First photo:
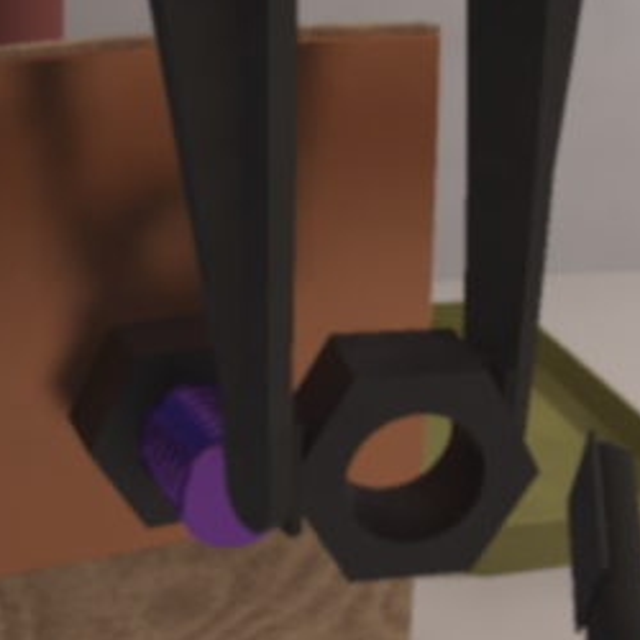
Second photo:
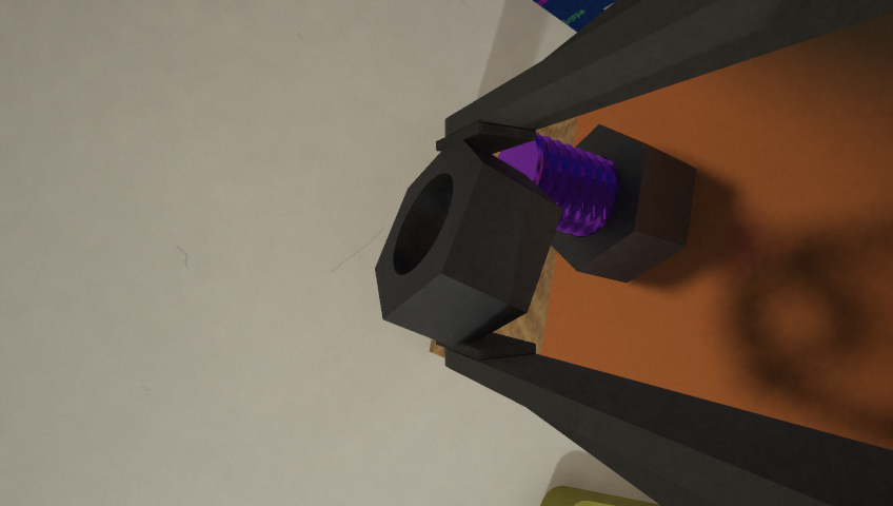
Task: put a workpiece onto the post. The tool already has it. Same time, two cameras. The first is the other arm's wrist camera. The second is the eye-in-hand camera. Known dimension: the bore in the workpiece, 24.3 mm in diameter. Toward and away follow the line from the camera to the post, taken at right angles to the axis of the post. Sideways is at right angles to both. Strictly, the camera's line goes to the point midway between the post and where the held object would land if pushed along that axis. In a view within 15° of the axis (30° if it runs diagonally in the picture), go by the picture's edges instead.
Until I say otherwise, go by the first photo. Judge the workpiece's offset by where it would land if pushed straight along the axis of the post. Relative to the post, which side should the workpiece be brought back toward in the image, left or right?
Left

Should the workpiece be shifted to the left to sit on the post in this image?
Yes

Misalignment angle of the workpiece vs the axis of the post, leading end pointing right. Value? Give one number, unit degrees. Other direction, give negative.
+10

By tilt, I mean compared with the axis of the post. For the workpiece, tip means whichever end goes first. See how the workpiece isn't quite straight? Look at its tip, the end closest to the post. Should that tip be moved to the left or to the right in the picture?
Left

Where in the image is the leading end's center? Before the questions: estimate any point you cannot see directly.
[387, 428]

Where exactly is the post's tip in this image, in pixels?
[239, 495]

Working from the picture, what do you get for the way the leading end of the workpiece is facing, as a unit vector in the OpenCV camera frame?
[-0.15, -0.50, 0.85]

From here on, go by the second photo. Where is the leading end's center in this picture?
[495, 260]

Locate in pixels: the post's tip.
[512, 172]

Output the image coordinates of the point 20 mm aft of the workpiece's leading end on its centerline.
[422, 223]

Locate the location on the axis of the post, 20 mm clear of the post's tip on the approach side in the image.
[447, 151]

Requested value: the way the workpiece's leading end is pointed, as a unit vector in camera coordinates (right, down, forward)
[0.83, 0.40, 0.40]

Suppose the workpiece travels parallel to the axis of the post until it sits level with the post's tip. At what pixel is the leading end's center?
[526, 266]

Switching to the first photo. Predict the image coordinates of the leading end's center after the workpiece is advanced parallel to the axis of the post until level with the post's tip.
[366, 410]

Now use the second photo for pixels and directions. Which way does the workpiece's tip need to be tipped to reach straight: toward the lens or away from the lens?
Away from the lens, by 3°.
